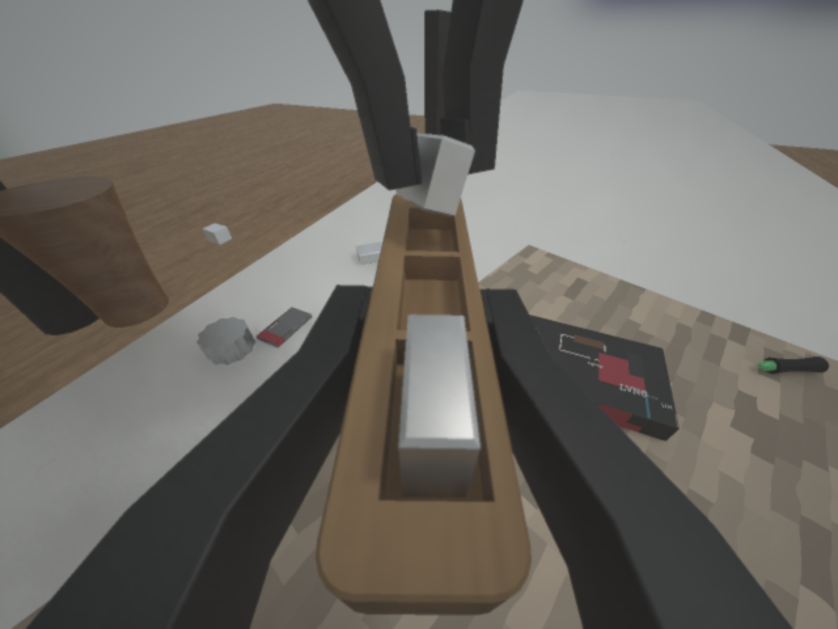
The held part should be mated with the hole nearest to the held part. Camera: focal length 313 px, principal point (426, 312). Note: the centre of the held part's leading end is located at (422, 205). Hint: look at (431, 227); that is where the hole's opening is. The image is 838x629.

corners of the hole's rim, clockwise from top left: (409, 207), (453, 208), (459, 251), (404, 250)
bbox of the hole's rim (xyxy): [404, 207, 459, 251]
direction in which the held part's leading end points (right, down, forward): [-0.27, 0.87, 0.41]
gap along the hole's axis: 0.89 cm
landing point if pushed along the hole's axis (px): (422, 228)
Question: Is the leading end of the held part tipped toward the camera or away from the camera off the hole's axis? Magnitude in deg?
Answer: toward, 16.8°
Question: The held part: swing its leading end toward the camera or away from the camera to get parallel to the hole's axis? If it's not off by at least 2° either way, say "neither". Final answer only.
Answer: away
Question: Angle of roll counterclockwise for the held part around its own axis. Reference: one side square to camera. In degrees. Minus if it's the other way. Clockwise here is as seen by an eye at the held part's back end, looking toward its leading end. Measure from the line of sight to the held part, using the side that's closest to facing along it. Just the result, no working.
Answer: 25.2
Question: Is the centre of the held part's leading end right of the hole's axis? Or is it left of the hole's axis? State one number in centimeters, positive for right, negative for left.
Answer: -0.36
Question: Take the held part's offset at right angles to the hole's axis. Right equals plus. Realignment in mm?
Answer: 3.6 mm
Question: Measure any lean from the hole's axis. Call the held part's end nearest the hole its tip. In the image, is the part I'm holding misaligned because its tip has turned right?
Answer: No
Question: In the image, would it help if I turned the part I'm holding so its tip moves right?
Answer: Yes
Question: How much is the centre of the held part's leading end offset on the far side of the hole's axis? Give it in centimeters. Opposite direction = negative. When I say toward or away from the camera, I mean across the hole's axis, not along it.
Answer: -0.13
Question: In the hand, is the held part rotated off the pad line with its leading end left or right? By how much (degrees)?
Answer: left, 23.5°
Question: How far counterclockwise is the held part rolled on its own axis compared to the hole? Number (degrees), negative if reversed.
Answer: 22.0
